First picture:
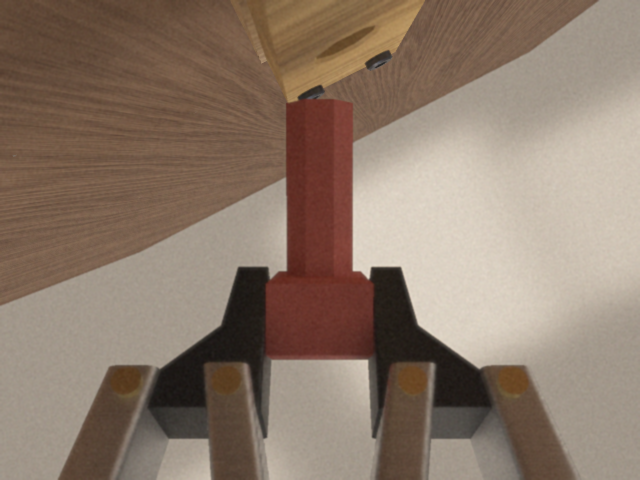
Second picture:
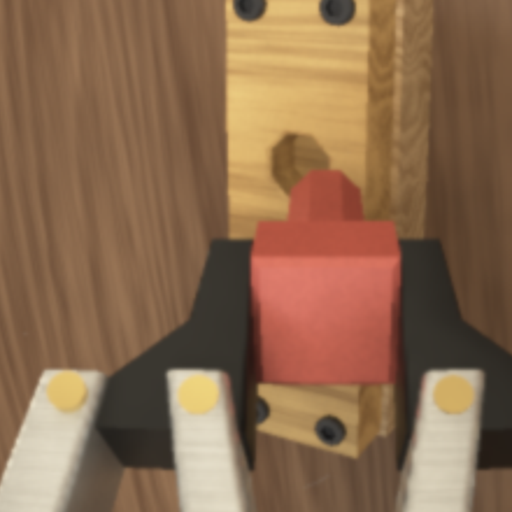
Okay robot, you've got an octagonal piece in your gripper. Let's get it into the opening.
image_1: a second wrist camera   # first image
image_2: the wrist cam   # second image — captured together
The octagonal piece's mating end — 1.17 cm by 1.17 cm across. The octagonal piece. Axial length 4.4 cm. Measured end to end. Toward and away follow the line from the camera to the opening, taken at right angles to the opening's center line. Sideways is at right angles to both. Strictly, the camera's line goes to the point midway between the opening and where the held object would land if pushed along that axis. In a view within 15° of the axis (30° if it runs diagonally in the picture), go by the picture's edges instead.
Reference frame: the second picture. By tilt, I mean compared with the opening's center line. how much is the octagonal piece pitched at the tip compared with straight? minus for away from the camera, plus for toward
-22°

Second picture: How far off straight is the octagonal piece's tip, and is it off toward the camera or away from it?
22°, away from the camera

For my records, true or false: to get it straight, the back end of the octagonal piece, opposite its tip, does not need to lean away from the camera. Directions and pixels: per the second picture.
False

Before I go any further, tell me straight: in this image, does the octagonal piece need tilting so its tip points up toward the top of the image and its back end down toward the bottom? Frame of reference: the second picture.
No

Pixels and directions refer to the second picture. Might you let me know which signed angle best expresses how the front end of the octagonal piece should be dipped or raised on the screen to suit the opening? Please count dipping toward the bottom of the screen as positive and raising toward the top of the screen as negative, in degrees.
+16°

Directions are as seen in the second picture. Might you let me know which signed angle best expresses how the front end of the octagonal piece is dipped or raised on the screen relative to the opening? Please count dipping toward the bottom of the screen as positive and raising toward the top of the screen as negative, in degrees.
-16°

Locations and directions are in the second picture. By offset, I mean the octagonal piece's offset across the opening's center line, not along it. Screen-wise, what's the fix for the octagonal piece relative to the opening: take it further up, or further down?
Take it further up on the screen.

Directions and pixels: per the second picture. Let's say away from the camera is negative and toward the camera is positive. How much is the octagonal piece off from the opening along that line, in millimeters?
+6.6 mm

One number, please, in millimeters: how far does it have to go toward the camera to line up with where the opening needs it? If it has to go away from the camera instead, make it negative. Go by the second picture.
-6.6 mm

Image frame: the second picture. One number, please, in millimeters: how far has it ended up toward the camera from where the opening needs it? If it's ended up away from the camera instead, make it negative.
+6.6 mm
